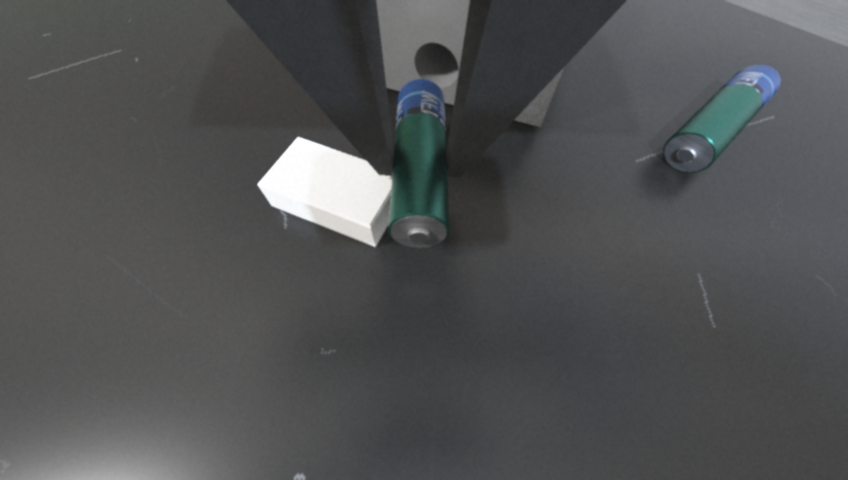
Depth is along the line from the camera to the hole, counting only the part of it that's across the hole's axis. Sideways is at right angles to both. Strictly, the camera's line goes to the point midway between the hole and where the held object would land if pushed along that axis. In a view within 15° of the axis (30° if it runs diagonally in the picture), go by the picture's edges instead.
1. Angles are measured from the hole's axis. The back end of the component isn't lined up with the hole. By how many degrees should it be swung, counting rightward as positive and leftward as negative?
-16°
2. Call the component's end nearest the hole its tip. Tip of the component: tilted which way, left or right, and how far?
16° to the left
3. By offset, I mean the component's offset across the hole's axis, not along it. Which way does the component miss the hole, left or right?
right
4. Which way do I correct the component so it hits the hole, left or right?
left
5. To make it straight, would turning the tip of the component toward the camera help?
Yes
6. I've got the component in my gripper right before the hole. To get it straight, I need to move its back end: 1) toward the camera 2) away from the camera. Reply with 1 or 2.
2
